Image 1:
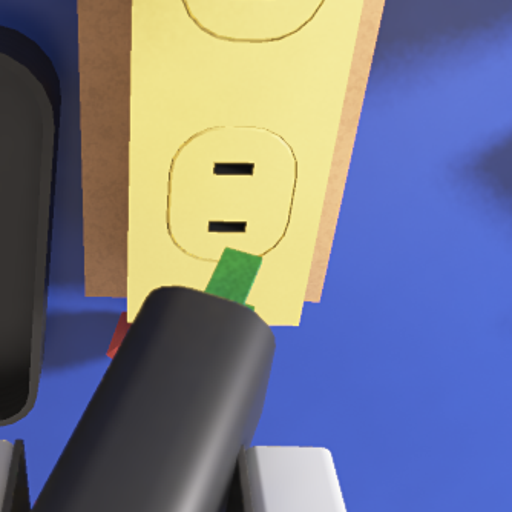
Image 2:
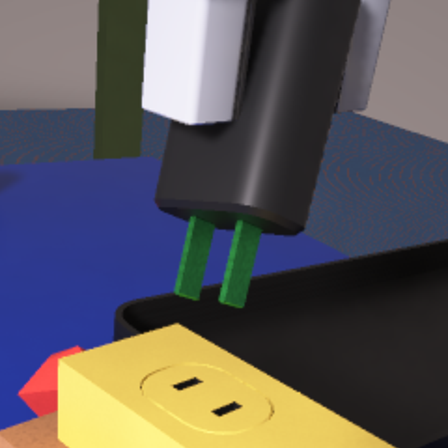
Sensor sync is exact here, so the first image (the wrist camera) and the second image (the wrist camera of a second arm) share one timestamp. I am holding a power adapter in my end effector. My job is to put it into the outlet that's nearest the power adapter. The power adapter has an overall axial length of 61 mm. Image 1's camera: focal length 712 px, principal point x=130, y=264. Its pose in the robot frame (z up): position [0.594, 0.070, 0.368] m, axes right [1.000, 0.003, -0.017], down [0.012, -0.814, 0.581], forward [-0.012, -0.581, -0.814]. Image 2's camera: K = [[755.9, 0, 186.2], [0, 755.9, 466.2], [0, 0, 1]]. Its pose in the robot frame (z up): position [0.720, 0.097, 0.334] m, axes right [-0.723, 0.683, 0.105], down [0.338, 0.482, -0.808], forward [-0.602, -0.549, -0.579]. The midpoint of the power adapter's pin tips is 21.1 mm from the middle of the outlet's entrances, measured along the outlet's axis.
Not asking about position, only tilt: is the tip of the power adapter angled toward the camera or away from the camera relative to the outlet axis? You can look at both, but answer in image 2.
Toward
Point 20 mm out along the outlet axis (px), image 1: x=241, y=259
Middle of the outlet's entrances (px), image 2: x=206, y=396
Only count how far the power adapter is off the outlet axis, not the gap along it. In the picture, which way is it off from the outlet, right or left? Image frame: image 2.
left
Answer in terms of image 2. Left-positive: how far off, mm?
2.4 mm
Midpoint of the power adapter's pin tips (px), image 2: x=207, y=301
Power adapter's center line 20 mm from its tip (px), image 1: x=200, y=372
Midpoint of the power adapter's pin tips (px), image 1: x=241, y=278
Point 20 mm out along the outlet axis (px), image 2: x=218, y=312
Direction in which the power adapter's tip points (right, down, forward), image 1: [0.40, -0.69, 0.59]
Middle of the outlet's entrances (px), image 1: x=230, y=198
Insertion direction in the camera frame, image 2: [-0.10, 0.81, 0.58]
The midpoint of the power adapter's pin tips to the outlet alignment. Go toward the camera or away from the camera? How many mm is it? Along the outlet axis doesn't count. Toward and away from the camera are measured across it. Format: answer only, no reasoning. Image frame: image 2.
2.1 mm toward
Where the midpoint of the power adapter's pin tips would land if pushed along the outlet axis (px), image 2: x=196, y=390
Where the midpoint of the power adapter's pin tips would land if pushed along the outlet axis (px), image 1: x=229, y=213
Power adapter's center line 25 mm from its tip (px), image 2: x=236, y=177
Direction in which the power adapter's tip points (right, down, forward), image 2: [-0.22, 0.96, 0.16]
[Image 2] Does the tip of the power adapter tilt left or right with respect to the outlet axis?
Left
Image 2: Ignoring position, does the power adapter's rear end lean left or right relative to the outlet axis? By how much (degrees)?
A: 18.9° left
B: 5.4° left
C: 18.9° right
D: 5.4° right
D
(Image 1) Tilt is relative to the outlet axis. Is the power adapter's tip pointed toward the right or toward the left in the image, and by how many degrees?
Toward the right, 25.5°
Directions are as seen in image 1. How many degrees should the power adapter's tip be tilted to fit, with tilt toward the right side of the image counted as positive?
-25.5°
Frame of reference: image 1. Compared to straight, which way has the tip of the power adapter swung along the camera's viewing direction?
Toward the camera
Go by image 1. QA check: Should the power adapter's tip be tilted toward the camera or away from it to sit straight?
The tip should be tilted 7.8° away from the camera.
